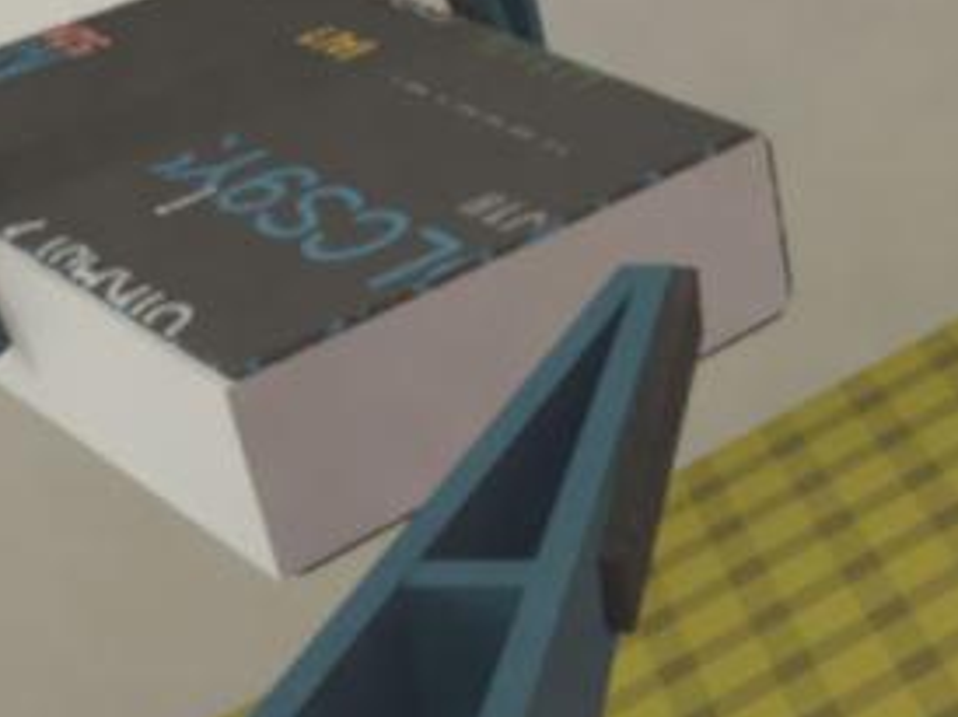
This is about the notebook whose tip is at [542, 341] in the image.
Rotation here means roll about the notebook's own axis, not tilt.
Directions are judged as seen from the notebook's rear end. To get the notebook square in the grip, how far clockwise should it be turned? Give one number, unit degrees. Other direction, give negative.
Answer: -6
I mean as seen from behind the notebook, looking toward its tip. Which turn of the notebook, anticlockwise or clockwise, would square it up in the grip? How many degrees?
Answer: Anticlockwise, 6°
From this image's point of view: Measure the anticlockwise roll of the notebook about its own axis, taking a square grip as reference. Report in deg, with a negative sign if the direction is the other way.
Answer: +6
